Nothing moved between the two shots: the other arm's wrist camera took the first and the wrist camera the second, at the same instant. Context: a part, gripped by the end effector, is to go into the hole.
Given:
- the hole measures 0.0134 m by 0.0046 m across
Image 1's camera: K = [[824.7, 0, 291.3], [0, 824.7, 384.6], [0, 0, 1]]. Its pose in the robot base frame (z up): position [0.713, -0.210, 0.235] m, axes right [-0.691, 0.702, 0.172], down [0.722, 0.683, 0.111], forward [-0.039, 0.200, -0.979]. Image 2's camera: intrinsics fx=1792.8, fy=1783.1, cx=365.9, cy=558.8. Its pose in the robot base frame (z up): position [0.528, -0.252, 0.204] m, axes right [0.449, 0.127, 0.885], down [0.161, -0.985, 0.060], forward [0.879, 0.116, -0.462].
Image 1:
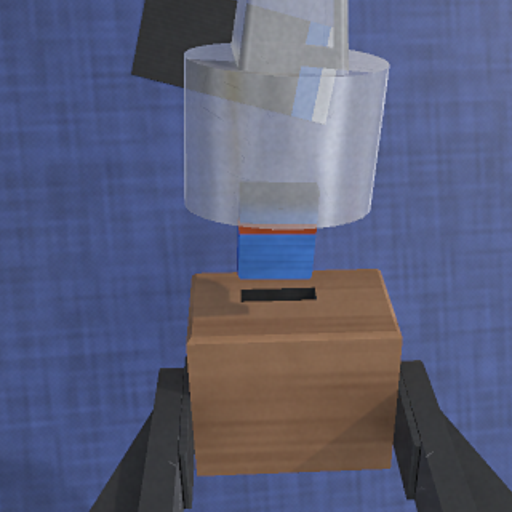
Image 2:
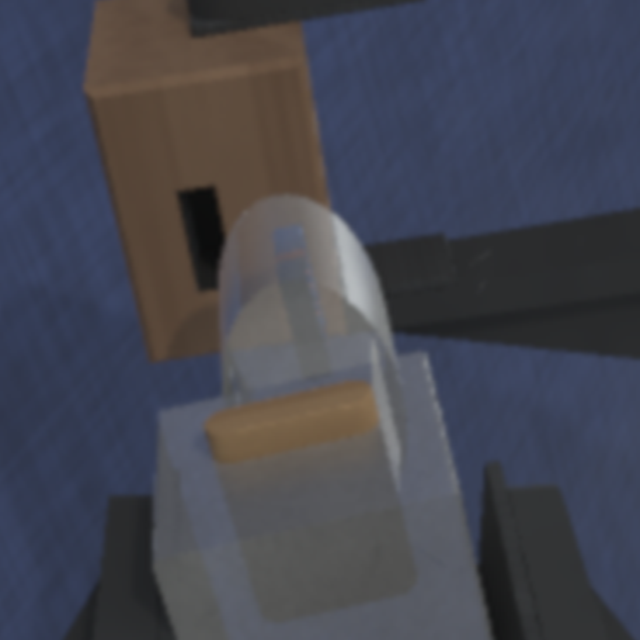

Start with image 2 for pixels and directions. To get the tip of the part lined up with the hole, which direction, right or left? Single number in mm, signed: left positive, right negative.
10.3
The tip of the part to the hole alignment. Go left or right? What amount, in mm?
left, 10.3 mm
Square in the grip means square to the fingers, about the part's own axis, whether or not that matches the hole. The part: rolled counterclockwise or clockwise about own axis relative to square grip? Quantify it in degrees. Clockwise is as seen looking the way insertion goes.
counterclockwise, 13°
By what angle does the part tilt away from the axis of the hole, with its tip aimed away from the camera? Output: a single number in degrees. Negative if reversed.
4
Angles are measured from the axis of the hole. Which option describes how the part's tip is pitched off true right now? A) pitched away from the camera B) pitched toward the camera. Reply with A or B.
A
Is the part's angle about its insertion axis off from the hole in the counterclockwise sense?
Yes.
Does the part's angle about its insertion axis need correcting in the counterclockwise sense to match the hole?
No.
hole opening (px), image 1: (278, 294)
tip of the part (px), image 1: (273, 274)
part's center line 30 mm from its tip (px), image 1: (286, 83)
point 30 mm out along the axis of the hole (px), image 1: (277, 125)
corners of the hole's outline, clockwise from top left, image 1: (240, 289), (314, 287), (317, 299), (240, 302)
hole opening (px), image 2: (206, 239)
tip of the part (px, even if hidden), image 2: (298, 272)
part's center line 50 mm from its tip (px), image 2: (327, 500)
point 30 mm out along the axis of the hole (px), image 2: (206, 372)
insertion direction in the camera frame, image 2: [-0.07, -0.60, 0.80]
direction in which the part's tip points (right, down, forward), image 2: [-0.08, -0.54, 0.84]
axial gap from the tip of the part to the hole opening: 9.3 mm
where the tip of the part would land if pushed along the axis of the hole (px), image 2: (295, 235)
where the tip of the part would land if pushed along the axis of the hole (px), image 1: (274, 324)
